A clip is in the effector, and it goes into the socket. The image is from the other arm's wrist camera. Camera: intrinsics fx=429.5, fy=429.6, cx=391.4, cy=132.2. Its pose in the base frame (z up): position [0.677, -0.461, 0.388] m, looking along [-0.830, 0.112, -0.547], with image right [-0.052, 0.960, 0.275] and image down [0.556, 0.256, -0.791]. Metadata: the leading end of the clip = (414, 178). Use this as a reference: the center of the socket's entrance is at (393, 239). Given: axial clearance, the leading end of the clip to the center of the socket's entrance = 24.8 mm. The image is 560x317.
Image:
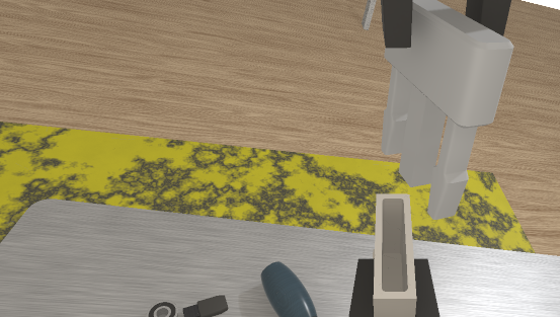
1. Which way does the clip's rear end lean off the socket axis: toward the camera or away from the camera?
Away
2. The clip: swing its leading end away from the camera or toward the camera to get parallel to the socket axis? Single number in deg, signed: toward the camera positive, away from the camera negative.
-4
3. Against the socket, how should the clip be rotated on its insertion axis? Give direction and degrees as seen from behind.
Clockwise 24°
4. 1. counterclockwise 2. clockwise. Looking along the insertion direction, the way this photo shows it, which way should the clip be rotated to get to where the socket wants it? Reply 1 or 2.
2
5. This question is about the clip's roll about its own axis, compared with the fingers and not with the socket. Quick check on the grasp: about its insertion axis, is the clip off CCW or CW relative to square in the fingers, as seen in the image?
CCW
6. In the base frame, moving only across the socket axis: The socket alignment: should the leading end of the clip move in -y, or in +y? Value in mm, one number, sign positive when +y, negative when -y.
-5.3
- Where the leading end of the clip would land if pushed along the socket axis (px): (411, 239)
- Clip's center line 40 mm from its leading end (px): (439, 43)
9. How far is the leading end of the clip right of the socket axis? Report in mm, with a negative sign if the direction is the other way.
5.5
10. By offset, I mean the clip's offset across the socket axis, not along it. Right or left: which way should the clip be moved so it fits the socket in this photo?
left
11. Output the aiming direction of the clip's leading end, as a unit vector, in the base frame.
[0.07, 0.16, -0.99]
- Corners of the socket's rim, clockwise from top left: (382, 198), (403, 198), (408, 291), (381, 291)
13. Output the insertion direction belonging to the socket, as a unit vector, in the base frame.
[0.00, 0.26, -0.97]
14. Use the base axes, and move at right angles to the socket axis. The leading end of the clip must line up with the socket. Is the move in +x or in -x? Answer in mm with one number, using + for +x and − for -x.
0.2
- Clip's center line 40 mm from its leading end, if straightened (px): (422, 45)
